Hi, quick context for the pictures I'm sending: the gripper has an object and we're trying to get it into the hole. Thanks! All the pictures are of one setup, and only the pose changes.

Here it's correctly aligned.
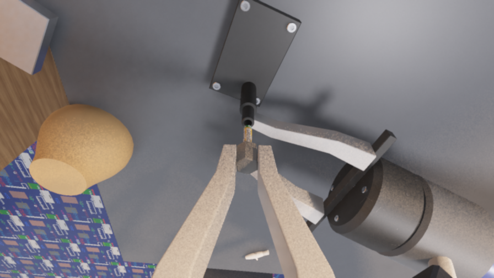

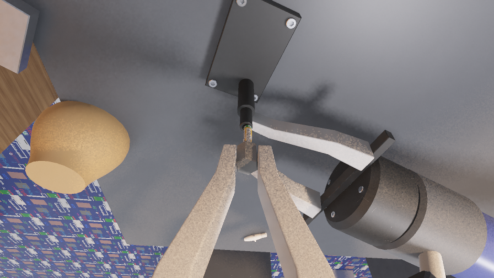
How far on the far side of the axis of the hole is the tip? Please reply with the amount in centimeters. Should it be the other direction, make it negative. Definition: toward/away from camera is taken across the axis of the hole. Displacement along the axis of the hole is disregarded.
-0.1
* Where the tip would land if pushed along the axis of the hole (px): (247, 126)
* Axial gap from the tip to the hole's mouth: 0.1 cm

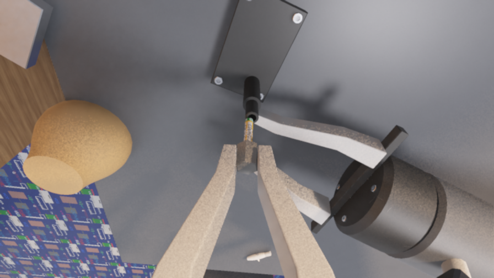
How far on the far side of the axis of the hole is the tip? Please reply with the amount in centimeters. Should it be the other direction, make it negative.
0.1
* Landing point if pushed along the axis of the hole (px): (249, 119)
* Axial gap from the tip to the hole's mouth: 0.1 cm

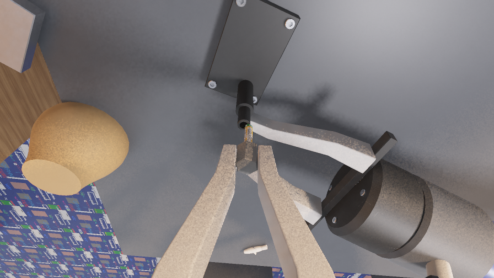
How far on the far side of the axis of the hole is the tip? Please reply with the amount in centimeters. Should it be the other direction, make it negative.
0.1
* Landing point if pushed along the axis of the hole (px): (249, 126)
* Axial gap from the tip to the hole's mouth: 0.0 cm

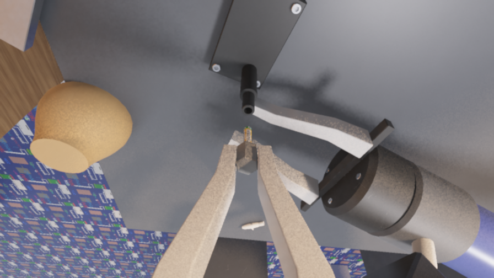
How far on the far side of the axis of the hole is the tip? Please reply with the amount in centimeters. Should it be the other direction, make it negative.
0.6
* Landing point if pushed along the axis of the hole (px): (248, 118)
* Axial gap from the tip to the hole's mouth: 1.1 cm
